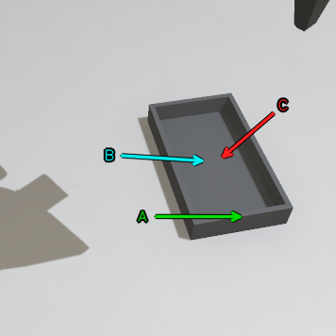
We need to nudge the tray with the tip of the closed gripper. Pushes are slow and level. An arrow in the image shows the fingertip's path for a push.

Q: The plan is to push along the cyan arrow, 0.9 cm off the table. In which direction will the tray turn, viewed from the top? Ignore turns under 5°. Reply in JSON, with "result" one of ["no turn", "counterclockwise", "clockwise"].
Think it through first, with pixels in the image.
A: The push goes from (122, 155) to (201, 160).
In the image, it goes mostly right.
The center of mass is at (212, 162).
The push's line passes through the center of mass.
Pushing right, through the center of mass, slides it with almost no turn.
Answer: {"result": "no turn"}
